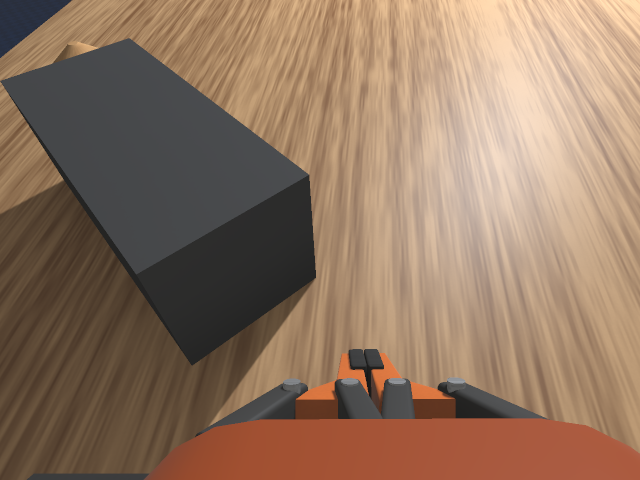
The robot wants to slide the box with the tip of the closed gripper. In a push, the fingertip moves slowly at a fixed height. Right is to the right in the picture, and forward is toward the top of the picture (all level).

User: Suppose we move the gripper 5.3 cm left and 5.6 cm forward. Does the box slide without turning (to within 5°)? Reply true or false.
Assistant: true
